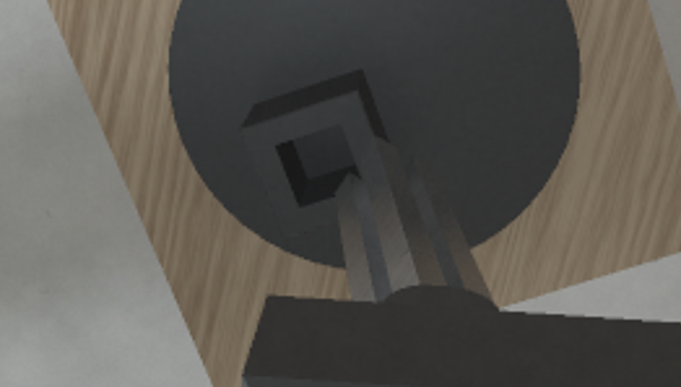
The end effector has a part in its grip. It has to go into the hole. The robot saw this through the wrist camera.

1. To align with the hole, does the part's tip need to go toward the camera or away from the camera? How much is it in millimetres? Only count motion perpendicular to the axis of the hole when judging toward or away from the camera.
away, 7.7 mm

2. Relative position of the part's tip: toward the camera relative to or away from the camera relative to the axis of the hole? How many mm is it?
toward, 7.7 mm

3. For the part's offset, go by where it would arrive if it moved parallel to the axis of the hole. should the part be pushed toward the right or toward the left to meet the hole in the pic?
toward the left

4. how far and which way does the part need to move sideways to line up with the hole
14.5 mm left
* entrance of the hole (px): (319, 166)
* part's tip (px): (384, 181)
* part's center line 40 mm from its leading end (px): (408, 261)
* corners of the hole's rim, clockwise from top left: (274, 145), (340, 123), (364, 187), (299, 208)
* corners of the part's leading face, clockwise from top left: (373, 134), (434, 169), (395, 228), (334, 194)
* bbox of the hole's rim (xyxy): [274, 123, 364, 208]
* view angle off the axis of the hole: 19°
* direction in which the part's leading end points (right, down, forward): [-0.13, -0.24, 0.96]
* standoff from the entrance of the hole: 24.3 mm
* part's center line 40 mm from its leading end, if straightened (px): (377, 260)
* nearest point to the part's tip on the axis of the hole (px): (309, 203)
